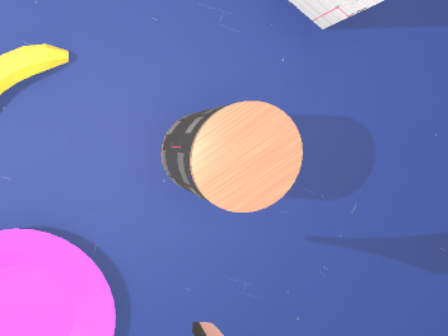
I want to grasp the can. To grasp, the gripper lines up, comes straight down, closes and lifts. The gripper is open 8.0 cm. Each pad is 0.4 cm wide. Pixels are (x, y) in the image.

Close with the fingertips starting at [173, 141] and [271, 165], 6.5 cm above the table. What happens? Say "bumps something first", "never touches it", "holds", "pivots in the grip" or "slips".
holds
